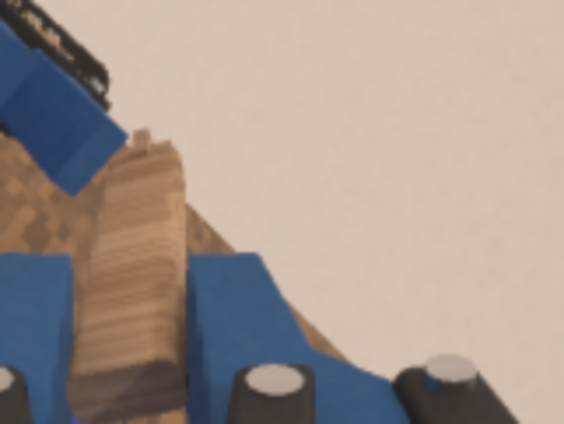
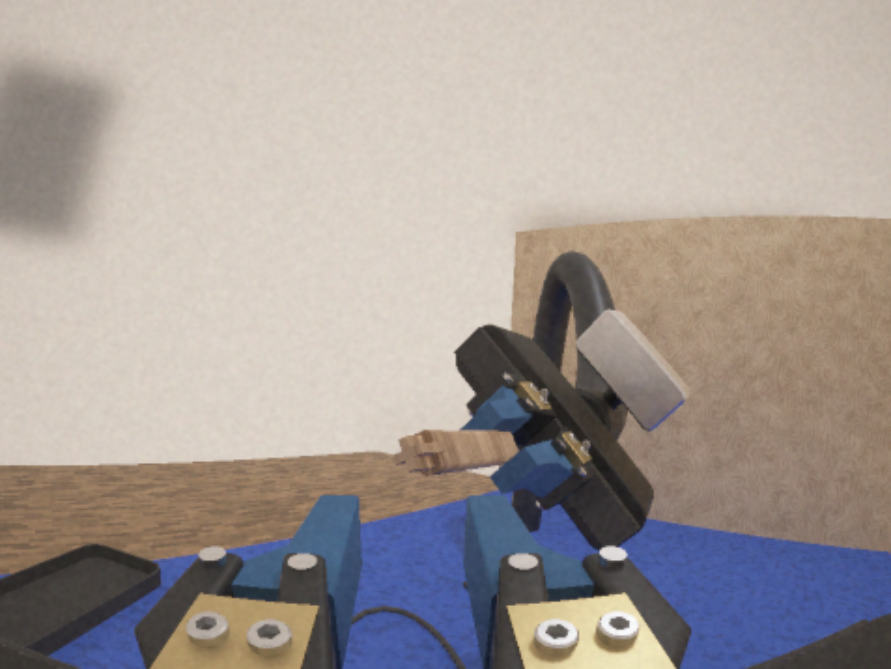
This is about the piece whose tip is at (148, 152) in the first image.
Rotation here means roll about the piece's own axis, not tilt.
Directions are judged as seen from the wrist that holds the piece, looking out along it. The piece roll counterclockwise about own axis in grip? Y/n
Yes
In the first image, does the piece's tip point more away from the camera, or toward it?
Away
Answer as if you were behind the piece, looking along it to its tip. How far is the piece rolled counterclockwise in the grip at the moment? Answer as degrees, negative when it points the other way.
16
